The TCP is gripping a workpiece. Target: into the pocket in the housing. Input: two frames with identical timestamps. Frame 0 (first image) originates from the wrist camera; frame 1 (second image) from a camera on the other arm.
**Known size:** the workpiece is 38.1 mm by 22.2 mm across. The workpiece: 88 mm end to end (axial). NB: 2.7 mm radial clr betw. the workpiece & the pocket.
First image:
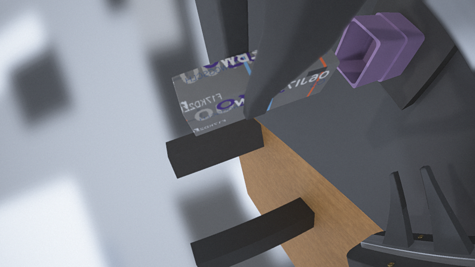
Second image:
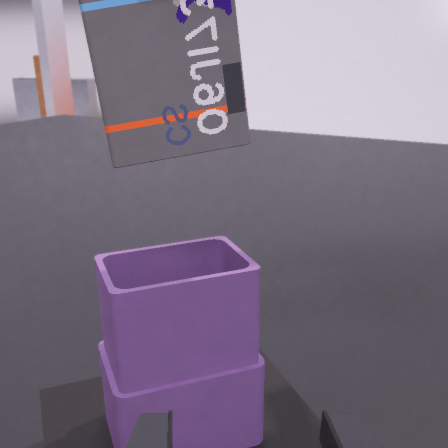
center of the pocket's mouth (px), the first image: (353, 53)
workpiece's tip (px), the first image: (320, 65)
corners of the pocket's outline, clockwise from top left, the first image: (351, 18), (378, 43), (353, 85), (333, 61)
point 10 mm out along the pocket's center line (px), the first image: (344, 55)
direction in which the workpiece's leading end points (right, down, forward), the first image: [0.93, -0.34, 0.10]
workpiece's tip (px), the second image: (178, 149)
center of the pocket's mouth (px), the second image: (174, 261)
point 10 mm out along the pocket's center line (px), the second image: (172, 232)
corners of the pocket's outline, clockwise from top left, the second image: (100, 256), (220, 237), (253, 267), (115, 291)
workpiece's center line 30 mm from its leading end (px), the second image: (161, 39)
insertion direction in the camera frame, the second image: [0.04, 0.93, 0.36]
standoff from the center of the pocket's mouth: 37.1 mm
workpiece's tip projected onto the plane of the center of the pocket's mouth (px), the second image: (183, 266)
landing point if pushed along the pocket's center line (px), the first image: (358, 56)

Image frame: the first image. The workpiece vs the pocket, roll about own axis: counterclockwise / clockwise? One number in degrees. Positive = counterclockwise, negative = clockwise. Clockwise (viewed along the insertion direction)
-11.4

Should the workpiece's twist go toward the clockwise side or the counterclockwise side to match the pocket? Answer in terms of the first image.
counterclockwise

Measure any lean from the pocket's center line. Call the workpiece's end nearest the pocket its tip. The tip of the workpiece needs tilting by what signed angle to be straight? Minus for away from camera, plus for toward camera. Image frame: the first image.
-6.4°

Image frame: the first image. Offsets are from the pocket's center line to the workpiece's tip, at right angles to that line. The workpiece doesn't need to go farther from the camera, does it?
Yes, it does.

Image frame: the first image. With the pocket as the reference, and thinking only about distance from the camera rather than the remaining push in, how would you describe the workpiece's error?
Closer to the camera than the target

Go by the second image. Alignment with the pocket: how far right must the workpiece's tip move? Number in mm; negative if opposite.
-2.9

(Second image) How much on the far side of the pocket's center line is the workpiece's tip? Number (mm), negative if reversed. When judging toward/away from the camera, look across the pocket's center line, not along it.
-4.2
